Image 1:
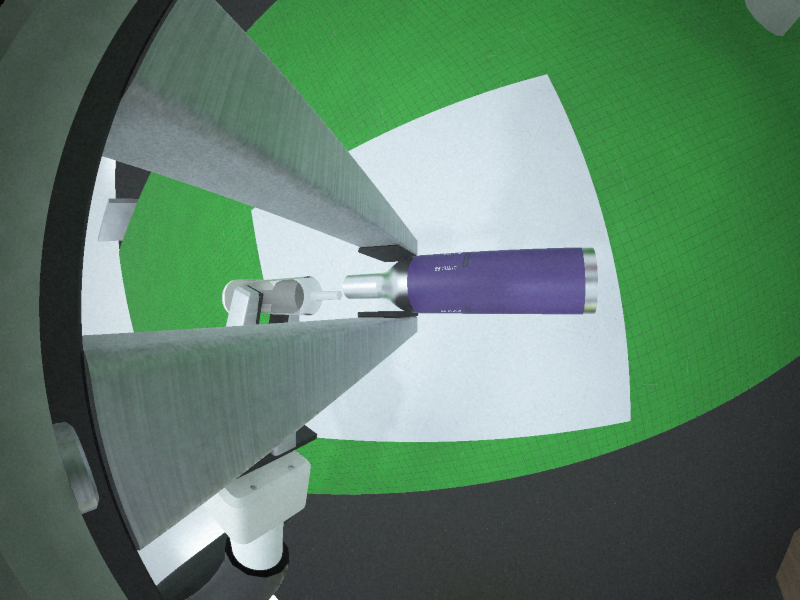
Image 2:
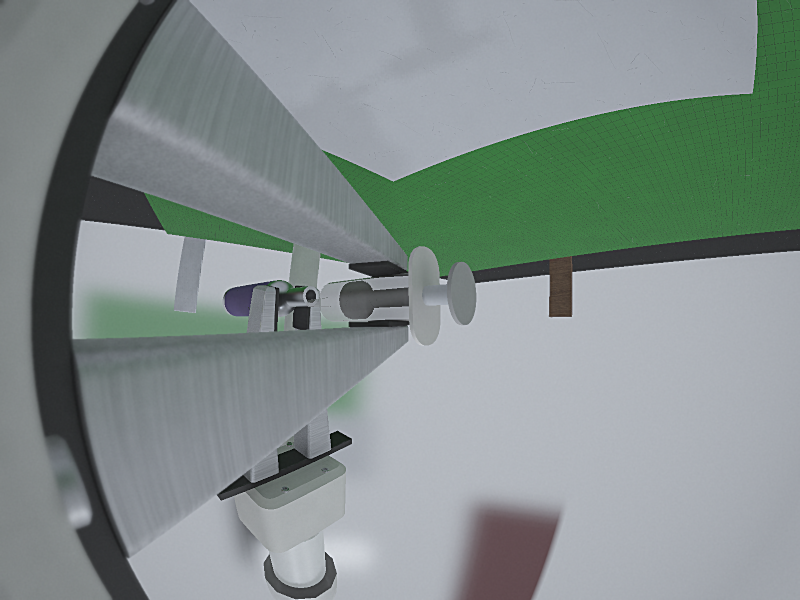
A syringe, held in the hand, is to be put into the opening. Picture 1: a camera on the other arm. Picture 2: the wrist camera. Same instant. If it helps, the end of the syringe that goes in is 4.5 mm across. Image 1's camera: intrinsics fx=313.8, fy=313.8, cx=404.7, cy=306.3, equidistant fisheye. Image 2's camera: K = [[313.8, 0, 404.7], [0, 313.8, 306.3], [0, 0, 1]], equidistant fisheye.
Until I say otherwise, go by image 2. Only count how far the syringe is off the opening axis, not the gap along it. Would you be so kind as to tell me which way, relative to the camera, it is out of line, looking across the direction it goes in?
Toward the camera
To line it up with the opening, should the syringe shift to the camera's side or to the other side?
the other side
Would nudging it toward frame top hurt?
No
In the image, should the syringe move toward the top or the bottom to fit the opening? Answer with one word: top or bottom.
top
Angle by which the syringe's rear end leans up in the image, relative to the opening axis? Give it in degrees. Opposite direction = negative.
1.0
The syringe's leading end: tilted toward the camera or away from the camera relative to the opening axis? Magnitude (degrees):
0.4° toward
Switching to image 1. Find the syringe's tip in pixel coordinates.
(339, 295)
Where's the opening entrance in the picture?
(350, 287)
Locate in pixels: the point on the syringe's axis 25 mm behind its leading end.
(299, 296)
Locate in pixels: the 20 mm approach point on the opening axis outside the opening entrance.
(316, 288)
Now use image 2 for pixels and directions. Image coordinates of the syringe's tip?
(309, 303)
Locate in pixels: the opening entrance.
(311, 296)
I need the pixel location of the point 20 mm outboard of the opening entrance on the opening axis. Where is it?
(336, 294)
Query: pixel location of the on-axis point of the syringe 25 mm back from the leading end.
(343, 301)
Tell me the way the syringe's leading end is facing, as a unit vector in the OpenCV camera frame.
[-0.83, 0.04, 0.56]
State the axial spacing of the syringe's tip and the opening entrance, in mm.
2.9
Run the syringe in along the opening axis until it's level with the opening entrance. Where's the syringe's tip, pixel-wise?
(305, 303)
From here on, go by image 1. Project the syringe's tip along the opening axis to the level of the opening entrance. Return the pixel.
(344, 295)
